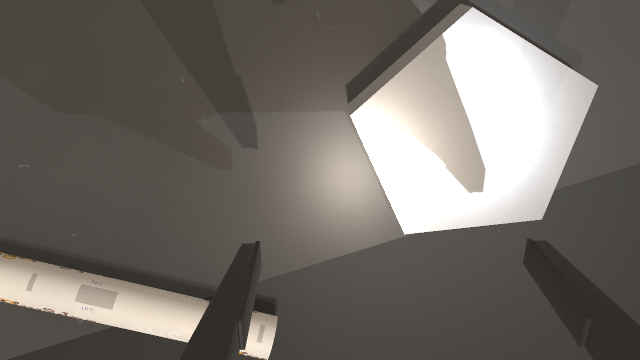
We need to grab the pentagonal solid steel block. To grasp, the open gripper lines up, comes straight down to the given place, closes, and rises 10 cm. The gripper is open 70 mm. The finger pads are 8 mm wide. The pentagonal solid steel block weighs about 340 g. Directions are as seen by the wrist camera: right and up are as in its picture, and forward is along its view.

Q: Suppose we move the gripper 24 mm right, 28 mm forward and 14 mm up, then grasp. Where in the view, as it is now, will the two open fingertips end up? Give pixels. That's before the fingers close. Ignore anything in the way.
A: [346, 195] and [563, 193]

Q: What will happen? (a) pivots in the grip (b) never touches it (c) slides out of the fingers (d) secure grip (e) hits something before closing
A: d

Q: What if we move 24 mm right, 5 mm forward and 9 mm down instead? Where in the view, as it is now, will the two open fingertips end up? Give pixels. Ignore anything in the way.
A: [349, 281] and [602, 279]

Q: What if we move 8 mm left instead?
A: [231, 253] and [495, 250]

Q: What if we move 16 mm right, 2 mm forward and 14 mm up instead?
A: [320, 199] and [580, 196]
